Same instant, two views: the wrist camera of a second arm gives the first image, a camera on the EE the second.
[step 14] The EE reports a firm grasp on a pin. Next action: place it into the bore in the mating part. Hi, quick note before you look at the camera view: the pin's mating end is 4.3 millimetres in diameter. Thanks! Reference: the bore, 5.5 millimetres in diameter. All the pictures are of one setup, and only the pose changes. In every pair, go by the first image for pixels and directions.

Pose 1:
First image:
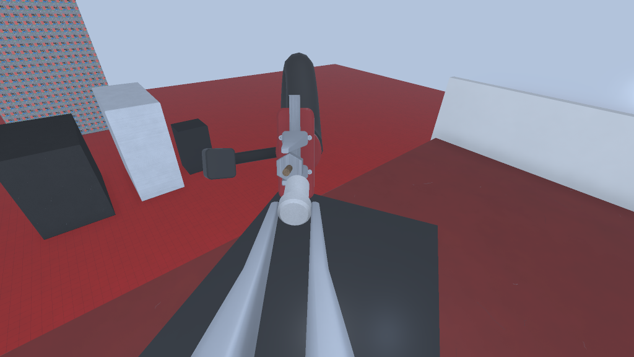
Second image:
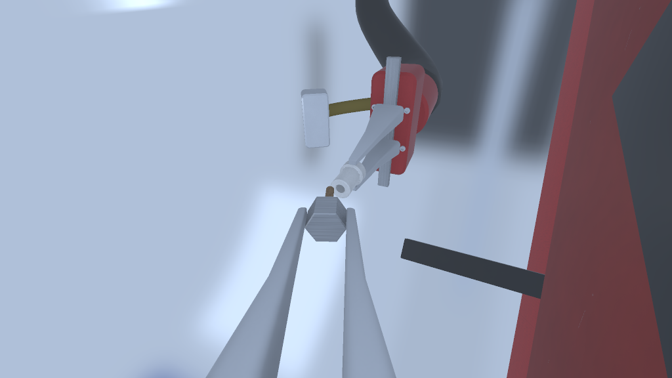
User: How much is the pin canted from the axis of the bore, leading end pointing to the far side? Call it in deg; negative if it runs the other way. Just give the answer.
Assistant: -21
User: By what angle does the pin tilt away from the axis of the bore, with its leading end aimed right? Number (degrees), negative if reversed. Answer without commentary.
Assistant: -4
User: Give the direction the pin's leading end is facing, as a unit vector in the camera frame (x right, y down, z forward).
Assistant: [0.00, 0.18, -0.98]

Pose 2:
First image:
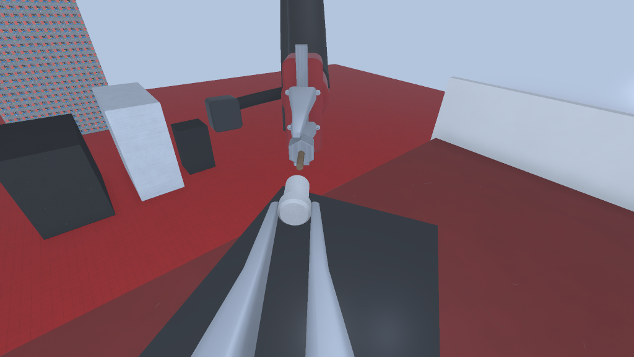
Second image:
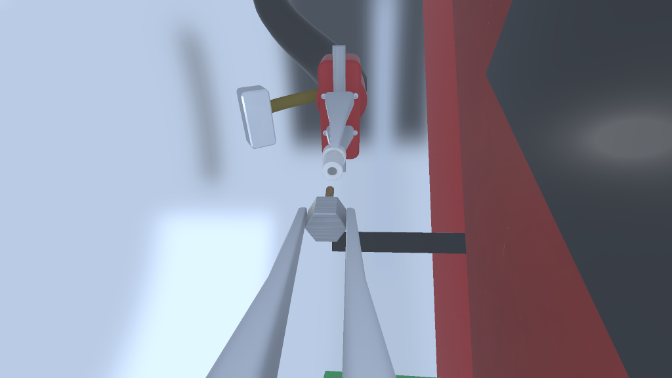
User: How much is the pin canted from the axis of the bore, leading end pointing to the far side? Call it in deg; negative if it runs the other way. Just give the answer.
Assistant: 0
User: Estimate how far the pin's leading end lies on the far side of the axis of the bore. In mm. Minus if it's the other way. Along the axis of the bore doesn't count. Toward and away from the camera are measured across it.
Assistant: 0.0
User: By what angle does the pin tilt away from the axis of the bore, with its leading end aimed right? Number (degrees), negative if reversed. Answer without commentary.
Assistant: 0
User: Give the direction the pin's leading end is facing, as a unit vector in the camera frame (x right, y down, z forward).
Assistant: [0.00, 0.52, -0.85]
